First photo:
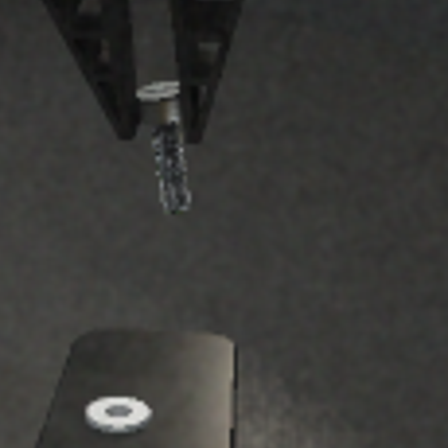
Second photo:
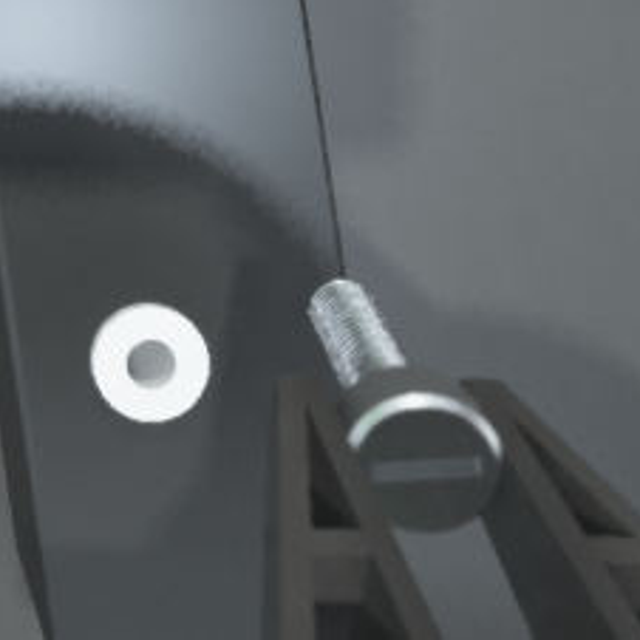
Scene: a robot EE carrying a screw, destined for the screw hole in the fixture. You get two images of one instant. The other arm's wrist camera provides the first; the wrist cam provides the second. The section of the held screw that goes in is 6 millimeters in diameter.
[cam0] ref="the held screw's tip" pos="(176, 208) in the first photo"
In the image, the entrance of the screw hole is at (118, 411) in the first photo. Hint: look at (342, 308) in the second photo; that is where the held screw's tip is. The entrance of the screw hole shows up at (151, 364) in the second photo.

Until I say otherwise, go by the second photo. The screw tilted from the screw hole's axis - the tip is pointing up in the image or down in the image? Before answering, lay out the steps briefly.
Tip at (342, 308)
20 mm back along its center line: (400, 421)
If it were straight, that would be at (435, 385)
The difference has a component of 38.4 px down in the image
At about 12.55 px/mm, that's 38.4 / 12.55 = 3.1 mm
Its rear end leans asin(3.1 / 20) = 9° that way, so its tip points up in the image
Final answer: up
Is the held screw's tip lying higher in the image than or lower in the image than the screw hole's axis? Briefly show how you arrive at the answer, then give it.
Tip at (342, 308), screw hole at (151, 364)
Gap along the axis ≈ 41.9 mm
Pushed straight in, it lands at (215, 205)
Its miss has a component of 159.4 px up in the image
Scale that way ≈ 8.12 px/mm
Offset = 159.4 / 8.12 = 19.6 mm
Final answer: higher
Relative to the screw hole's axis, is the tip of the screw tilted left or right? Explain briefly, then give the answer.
Tip at (342, 308)
20 mm back along its center line: (400, 421)
If it were straight, that would be at (435, 385)
The difference has a component of 33.1 px left
At about 12.71 px/mm, that's 33.1 / 12.71 = 2.6 mm
Its rear end leans asin(2.6 / 20) = 7° that way, so its tip points right
Final answer: right
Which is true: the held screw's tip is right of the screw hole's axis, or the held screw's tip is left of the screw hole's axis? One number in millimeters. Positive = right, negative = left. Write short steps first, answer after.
Tip at (342, 308), screw hole at (151, 364)
Gap along the axis ≈ 41.9 mm
Pushed straight in, it lands at (215, 205)
Its miss has a component of 64.3 px right
Scale that way ≈ 8.19 px/mm
Offset = 64.3 / 8.19 = 7.9 mm
Final answer: 7.9
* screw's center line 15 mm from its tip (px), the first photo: (167, 144)
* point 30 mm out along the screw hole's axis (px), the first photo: (119, 286)
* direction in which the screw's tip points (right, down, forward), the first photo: [0.21, 0.83, 0.51]
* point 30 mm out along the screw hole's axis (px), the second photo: (221, 464)
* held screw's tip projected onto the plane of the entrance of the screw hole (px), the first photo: (171, 379)
